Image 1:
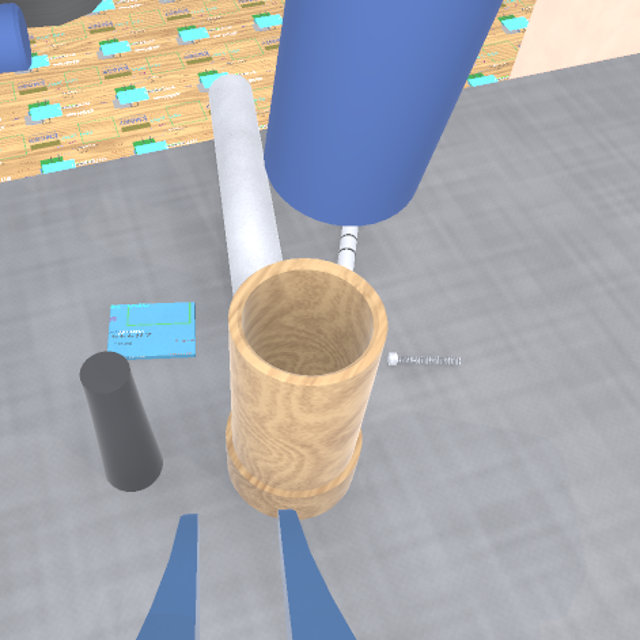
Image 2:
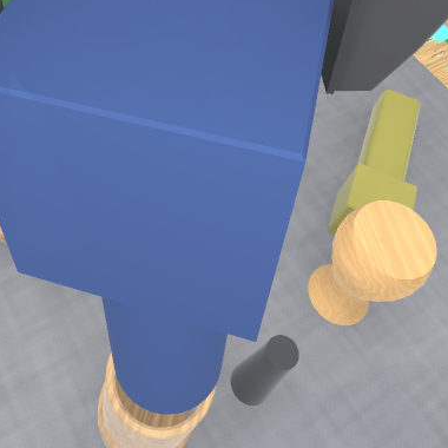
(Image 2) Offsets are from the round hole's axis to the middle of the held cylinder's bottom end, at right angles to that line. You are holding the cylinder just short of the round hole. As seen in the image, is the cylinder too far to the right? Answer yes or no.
No
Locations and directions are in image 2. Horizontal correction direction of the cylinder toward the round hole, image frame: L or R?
R
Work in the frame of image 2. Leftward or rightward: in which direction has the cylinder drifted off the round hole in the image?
Leftward
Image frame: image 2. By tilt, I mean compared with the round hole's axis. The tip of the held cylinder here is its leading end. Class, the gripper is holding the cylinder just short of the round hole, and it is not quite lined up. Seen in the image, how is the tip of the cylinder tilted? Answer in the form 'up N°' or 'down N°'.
down 7°
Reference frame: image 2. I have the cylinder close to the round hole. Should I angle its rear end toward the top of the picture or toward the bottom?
Bottom
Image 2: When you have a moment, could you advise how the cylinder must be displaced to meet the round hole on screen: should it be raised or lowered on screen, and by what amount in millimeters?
Raised, 4.6 mm
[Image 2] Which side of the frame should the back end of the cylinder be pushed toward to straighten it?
Right
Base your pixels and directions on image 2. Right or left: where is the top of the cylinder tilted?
left
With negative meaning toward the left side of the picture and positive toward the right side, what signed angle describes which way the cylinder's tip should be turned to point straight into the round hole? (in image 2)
-6°
